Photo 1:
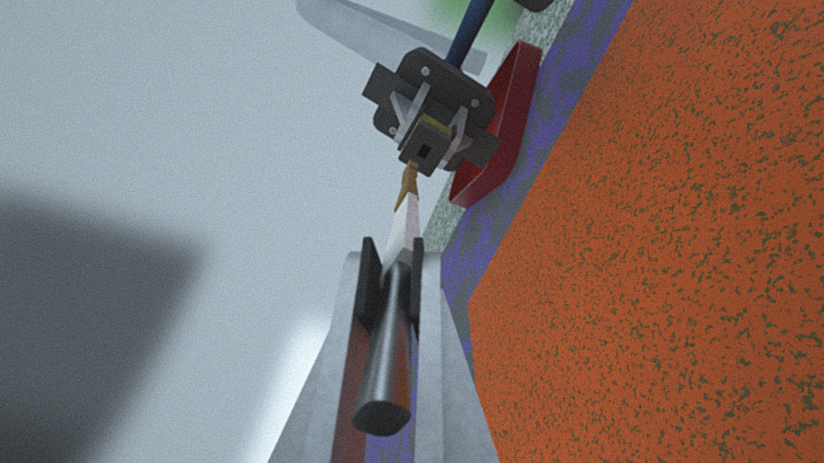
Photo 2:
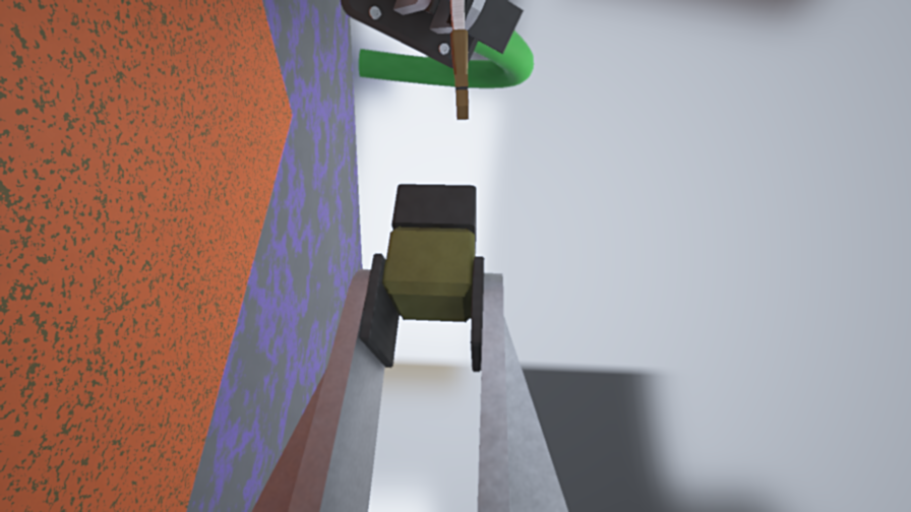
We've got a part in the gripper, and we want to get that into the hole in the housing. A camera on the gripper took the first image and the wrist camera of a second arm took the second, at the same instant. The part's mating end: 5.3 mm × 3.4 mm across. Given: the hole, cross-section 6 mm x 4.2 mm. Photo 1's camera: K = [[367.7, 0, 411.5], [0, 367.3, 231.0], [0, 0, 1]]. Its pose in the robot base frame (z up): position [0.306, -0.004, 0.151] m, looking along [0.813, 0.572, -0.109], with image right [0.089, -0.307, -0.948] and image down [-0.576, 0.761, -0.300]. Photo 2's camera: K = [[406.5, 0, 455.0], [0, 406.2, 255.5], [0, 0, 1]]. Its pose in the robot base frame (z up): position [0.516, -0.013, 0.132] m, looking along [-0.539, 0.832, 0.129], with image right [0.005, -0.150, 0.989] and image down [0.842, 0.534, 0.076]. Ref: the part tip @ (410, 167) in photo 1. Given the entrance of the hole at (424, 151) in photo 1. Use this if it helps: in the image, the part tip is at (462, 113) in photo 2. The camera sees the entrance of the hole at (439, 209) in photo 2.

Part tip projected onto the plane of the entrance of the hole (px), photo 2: (456, 207)
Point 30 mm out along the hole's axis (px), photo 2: (448, 114)
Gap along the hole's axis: 29.1 mm
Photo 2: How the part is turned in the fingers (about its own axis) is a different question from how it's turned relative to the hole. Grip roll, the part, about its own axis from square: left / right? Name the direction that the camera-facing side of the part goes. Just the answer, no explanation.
Left
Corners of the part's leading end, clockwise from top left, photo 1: (410, 159), (417, 163), (411, 174), (404, 170)
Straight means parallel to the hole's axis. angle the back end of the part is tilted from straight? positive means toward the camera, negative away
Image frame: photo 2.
-2°
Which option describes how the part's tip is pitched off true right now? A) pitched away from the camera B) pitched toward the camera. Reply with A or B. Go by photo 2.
B
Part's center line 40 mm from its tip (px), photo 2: (458, 20)
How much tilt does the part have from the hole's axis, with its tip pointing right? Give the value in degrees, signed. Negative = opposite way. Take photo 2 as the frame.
+5
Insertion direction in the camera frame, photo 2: [-0.06, 0.88, -0.46]
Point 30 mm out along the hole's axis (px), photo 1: (417, 175)
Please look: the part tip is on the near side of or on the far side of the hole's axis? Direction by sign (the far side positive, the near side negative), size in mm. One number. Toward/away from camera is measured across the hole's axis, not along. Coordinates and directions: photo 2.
-1.6
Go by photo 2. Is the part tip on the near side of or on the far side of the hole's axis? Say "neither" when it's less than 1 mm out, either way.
Near side
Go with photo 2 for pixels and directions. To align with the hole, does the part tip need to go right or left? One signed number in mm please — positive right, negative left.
-3.6
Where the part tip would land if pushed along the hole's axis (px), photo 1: (418, 144)
